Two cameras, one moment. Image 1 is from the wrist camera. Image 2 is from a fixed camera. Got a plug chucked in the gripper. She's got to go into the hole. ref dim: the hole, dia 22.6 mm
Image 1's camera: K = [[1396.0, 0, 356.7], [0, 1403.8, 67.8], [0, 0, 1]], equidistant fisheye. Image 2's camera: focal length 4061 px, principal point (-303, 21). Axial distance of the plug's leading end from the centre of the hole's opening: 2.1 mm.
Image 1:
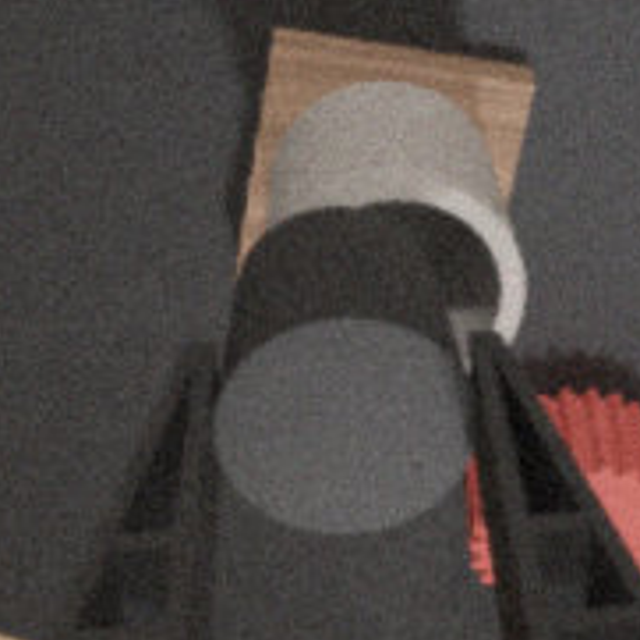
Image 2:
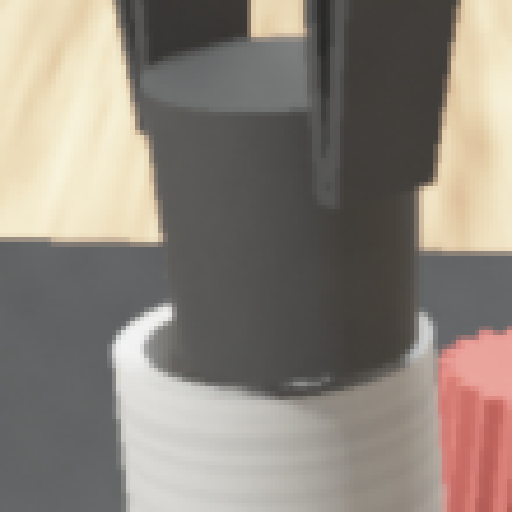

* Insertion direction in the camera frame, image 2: [0.11, 0.95, 0.28]
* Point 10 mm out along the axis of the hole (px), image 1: (400, 347)
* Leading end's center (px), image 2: (297, 341)
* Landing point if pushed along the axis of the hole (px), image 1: (334, 285)
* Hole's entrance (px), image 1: (395, 297)
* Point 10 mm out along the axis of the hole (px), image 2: (263, 231)
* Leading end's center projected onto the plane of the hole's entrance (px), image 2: (299, 364)
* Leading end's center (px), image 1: (335, 295)

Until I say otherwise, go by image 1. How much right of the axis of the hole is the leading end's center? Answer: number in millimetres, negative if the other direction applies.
-6

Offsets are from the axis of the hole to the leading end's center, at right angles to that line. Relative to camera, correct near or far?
Far

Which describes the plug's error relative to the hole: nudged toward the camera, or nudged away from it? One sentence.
It's nudged toward the camera.
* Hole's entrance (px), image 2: (272, 340)
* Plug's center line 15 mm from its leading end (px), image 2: (285, 173)
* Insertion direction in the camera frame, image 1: [-0.03, -0.34, 0.94]
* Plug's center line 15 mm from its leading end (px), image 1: (342, 376)

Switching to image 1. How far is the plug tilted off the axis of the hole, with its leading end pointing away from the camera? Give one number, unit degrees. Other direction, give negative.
-1

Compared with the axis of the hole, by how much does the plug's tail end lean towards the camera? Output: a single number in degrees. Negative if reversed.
-1
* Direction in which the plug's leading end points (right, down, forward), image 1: [-0.06, -0.36, 0.93]

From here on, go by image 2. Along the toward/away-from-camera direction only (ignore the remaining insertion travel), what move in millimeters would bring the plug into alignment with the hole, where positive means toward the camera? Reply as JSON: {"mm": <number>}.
{"mm": -6}

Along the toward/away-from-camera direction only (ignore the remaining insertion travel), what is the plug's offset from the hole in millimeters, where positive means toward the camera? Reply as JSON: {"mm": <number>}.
{"mm": 6}

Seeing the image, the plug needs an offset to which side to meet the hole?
The left
